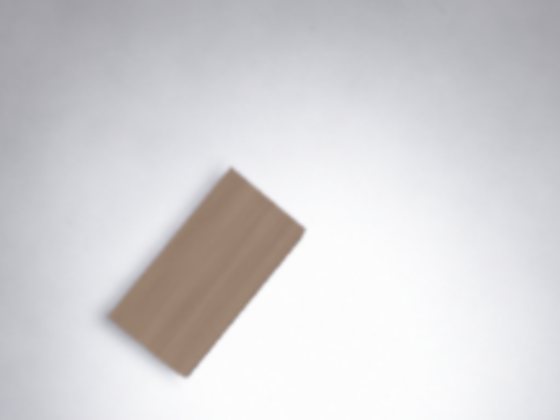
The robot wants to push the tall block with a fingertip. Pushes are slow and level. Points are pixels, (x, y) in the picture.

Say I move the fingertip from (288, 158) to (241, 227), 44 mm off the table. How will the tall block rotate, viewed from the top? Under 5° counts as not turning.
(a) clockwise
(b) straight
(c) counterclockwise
b
